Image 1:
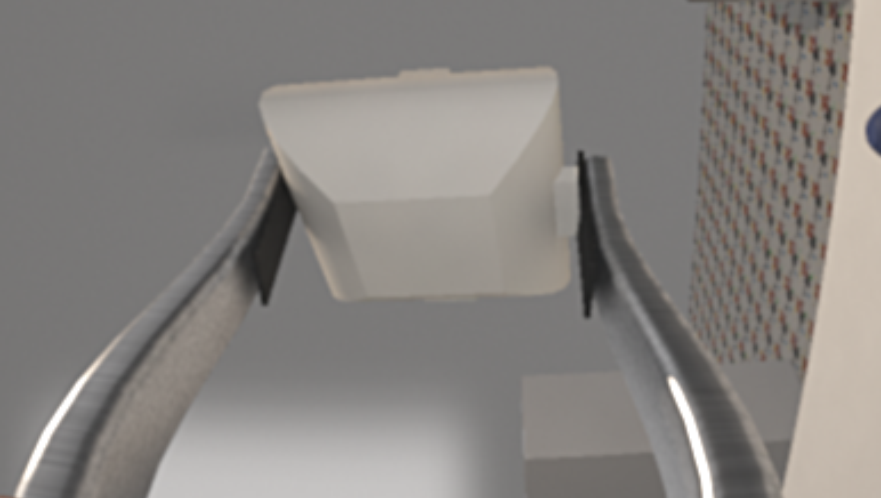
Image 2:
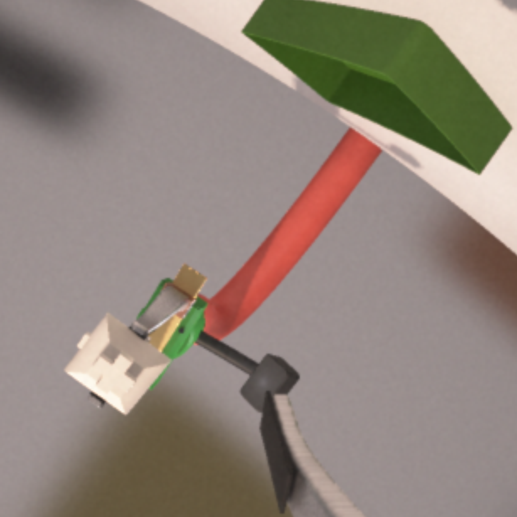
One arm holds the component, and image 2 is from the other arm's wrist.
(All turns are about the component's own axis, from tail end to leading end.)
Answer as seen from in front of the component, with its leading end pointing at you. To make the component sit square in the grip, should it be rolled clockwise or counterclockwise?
counterclockwise
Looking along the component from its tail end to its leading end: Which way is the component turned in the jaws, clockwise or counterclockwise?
counterclockwise
